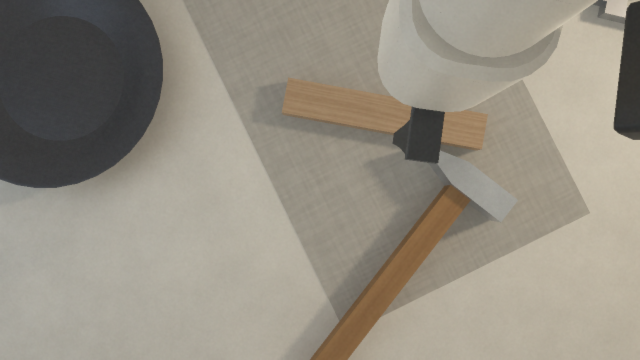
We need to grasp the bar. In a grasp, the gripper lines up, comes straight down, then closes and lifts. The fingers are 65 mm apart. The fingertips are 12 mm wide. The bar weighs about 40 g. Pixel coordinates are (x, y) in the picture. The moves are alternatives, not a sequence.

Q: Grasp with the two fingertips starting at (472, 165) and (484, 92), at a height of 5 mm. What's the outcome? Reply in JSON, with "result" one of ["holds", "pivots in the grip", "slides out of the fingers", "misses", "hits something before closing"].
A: {"result": "hits something before closing"}

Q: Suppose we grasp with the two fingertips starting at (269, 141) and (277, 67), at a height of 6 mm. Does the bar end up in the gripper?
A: No.

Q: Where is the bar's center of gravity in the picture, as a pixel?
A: (383, 114)
